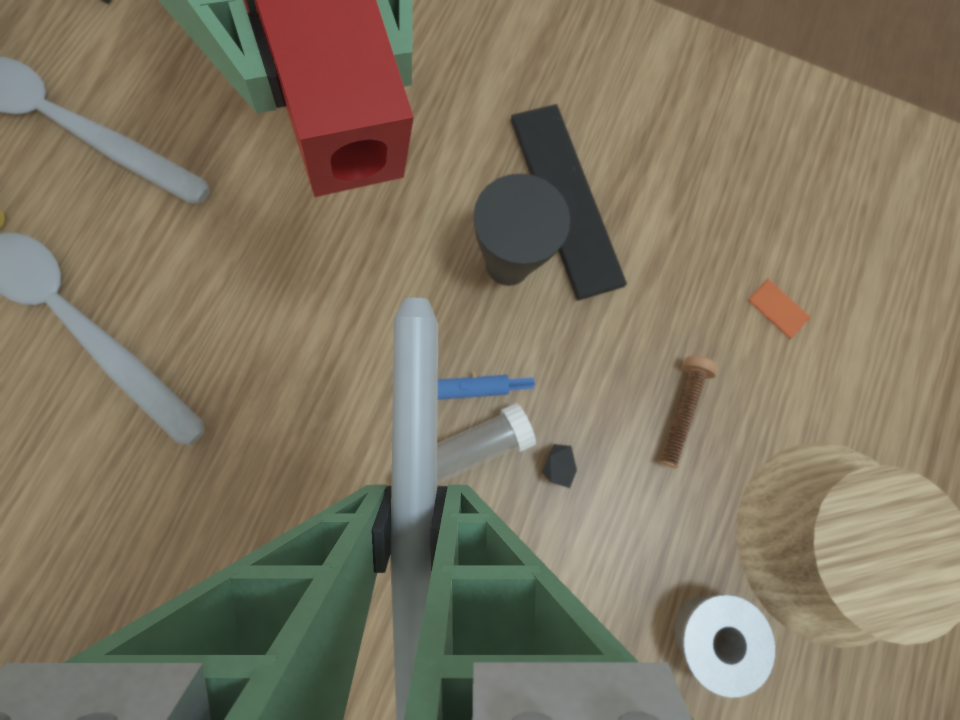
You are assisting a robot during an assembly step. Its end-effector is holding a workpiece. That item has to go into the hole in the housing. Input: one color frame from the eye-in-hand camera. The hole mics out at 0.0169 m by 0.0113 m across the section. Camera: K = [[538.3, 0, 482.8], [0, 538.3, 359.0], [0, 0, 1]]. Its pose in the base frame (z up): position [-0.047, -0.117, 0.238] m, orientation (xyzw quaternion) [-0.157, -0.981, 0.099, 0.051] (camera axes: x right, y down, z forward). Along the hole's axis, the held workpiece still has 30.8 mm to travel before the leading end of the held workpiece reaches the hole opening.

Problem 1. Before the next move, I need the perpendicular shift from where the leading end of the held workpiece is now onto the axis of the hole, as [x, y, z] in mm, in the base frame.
[2.3, -0.4, -2.8]
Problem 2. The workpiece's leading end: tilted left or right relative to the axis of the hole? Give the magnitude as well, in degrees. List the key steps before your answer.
Leading end at (416, 301)
50 mm back along its center line: (413, 565)
If it were straight, that would be at (495, 548)
The difference has a component of 82.3 px left
At about 5.32 px/mm, that's 82.3 / 5.32 = 15.5 mm
Its tail end leans asin(15.5 / 50) = 18° that way, so its leading end points right
So: 18 degrees right
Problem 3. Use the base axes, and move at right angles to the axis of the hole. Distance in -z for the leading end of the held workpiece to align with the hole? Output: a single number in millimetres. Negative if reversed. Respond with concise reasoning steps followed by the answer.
Move right ≈ -2.4 mm, along [-1.00, 0.01, 0.03]
Move away from the camera ≈ 2.7 mm, along [-0.04, -0.16, -0.99]
z: -2.4 × 0.03 + 2.7 × -0.99 = -2.7 mm
So: 2.7
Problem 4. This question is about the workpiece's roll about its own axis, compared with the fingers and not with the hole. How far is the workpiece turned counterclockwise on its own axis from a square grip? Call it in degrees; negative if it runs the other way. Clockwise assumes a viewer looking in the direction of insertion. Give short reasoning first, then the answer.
Across its leading end, its midline runs from (404, 301) to (429, 301)
Square in the fingers, that would run from (404, 301) to (429, 301)
So it's rolled about 0°
So: 0
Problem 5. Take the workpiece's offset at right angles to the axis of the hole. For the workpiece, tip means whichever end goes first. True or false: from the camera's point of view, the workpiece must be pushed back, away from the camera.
True
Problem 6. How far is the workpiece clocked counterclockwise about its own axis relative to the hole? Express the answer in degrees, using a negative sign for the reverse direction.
12
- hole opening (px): (359, 161)
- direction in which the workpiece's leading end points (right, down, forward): [0.00, -1.00, 0.07]
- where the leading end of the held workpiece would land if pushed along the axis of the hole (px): (369, 152)
